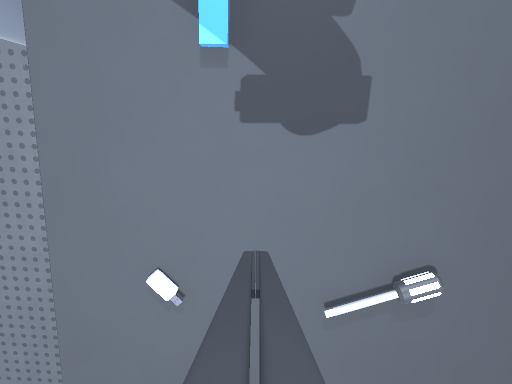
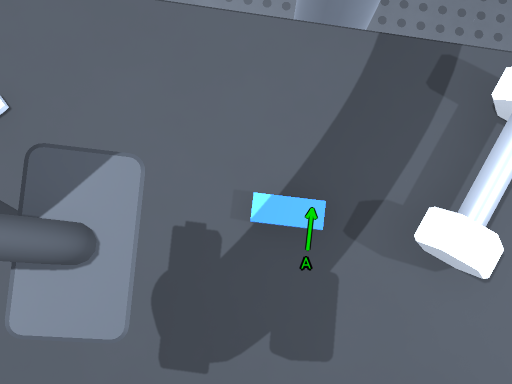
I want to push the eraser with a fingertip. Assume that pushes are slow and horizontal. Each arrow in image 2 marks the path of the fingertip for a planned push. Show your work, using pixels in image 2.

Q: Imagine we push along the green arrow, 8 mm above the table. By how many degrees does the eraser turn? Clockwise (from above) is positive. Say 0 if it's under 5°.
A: Center of mass: (287, 211)
Path: (307, 249) to (312, 209)
Looking along the push, its line passes 20 mm right of the center of mass.
Pushing on the right turns it counterclockwise.
Answer: -31
